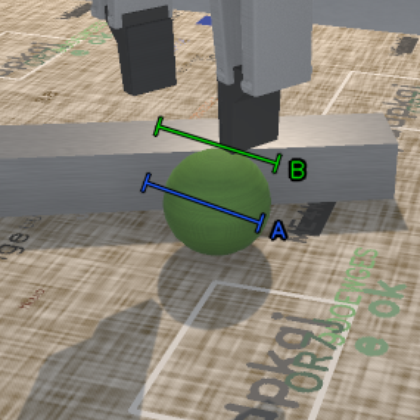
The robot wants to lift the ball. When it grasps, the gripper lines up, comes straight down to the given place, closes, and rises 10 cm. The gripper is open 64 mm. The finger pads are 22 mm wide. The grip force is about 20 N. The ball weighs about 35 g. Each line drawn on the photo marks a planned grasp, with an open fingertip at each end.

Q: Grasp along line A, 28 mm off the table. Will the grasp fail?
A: No.
